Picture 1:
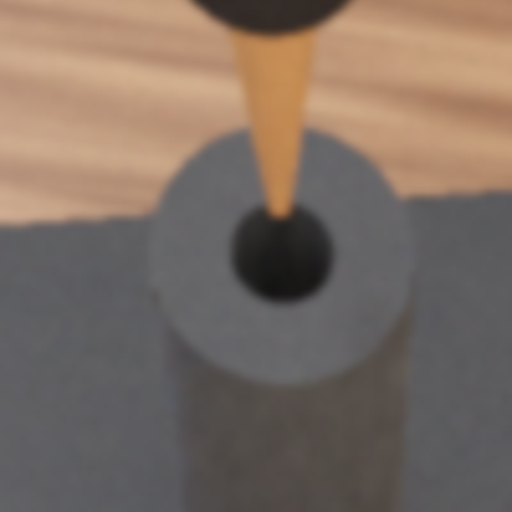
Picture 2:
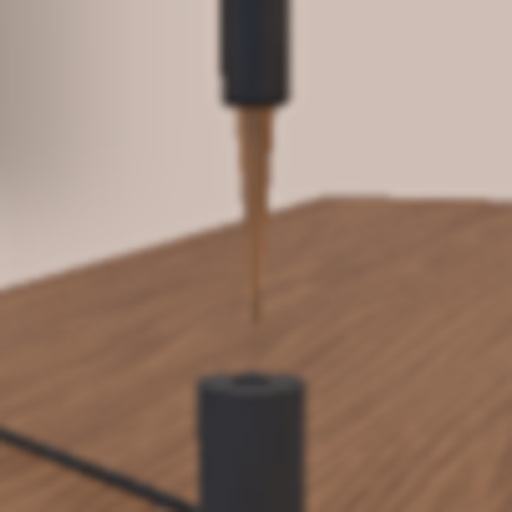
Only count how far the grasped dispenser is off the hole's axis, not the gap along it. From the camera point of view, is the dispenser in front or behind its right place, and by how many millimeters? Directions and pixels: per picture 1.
In front, 0.7 mm
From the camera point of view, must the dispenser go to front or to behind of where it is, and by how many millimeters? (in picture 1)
To behind, 0.7 mm
